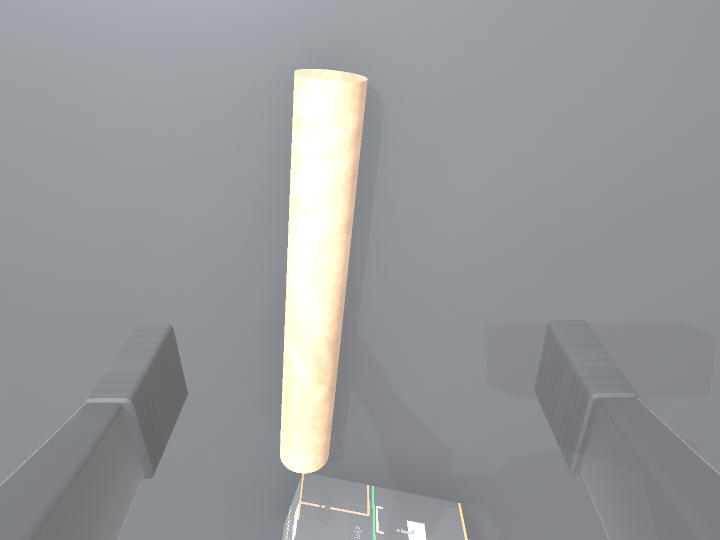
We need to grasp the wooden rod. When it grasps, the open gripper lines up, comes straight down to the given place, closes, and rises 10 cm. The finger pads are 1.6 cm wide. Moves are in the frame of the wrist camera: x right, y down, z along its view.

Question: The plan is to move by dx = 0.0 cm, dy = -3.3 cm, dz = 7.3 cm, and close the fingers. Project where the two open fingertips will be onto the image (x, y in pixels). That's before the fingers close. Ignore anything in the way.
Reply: (255, 230) and (467, 228)

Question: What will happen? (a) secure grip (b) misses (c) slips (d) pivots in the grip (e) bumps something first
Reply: a

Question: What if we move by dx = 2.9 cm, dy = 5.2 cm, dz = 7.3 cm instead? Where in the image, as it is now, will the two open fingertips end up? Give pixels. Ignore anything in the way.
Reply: (336, 471) and (549, 469)

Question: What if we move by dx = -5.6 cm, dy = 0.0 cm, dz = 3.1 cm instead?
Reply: (14, 340) and (292, 337)
